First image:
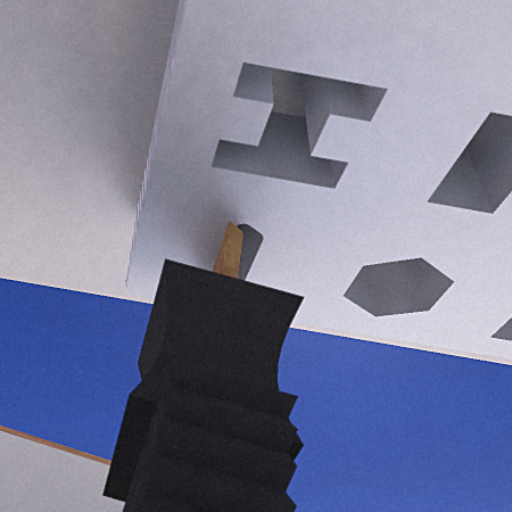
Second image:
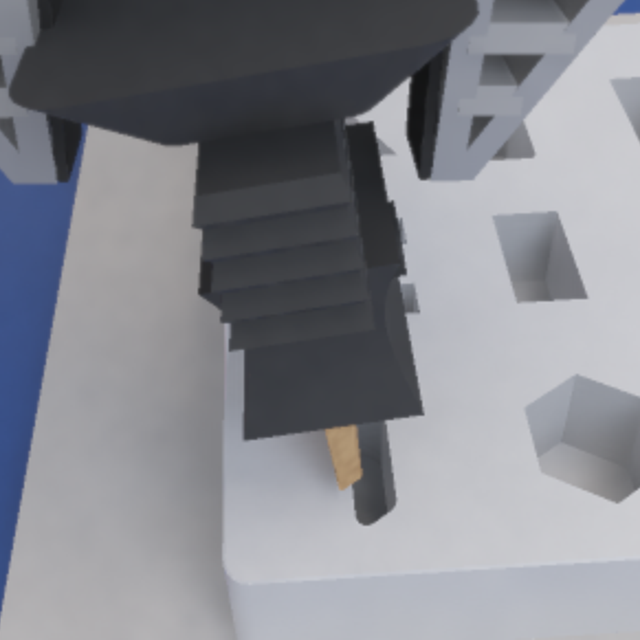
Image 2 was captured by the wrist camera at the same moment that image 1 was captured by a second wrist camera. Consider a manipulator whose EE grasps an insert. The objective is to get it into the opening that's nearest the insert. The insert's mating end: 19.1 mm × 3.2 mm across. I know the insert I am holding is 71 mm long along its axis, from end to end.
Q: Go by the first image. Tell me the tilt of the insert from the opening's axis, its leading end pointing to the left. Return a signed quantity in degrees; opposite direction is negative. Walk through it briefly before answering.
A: Leading end at (224, 258)
30 mm back along its center line: (202, 400)
If it were straight, that would be at (222, 417)
The difference has a component of 19.2 px to the left
At about 6.78 px/mm, that's 19.2 / 6.78 = 2.8 mm
Its rear end leans asin(2.8 / 30) = 5° that way, so its leading end points to the right
Answer: -5

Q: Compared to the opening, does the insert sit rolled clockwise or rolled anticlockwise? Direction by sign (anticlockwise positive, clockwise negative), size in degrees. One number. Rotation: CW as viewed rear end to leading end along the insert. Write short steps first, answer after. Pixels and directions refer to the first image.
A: Across its leading end, its midline runs from (216, 256) to (232, 260)
Matched to the opening, that would run from (216, 256) to (232, 260)
So it's rolled about 0°
Answer: 0

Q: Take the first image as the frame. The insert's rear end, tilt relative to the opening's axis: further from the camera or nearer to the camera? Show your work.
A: Leading end at (224, 258)
30 mm back along its center line: (202, 400)
If it were straight, that would be at (222, 417)
The difference has a component of 13.1 px nearer to the camera
At about 3.02 px/mm, that's 13.1 / 3.02 = 4.3 mm
Its rear end leans asin(4.3 / 30) = 8° that way, so its leading end points further from the camera
Answer: Nearer

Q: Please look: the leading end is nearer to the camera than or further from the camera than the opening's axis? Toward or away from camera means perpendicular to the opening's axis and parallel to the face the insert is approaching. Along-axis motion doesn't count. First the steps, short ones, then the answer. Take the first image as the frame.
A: The first image: leading end at (224, 258), opening at (237, 261)
The second image: leading end at (346, 432), opening at (369, 449)
Let g be the gap along the axis, d the offset away from the first image's camera, and s the offset to the right in the first image
s ≈ -2.4 mm
In the first image it looks -0.5 mm out along the axis: 0.79 g + 0.61 d + 0.01 s = -0.5
In the second image it looks 2.1 mm out along the axis: 0.53 g - 0.8 d + 0.29 s = 2.1
Solving: g = 1.4 mm, d = -2.6 mm
Answer: Nearer

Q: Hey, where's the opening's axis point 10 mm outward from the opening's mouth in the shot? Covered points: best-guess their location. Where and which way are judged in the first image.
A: (238, 306)

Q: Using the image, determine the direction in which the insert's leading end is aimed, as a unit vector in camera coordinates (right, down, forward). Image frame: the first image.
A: [0.21, -0.58, 0.79]

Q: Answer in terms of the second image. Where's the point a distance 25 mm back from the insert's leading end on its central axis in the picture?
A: (316, 300)

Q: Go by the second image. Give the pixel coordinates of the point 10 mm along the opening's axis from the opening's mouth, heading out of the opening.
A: (369, 406)

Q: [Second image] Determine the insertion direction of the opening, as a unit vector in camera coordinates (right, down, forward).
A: [0.05, 0.78, 0.63]

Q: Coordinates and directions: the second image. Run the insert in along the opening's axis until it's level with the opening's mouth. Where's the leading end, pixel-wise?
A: (346, 438)

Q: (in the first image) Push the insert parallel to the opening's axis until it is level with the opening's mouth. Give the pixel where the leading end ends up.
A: (224, 252)

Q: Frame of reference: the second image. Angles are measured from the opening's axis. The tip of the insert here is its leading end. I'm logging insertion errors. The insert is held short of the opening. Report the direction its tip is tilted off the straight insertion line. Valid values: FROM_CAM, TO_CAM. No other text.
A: TO_CAM

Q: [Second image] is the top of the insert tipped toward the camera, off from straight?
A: no
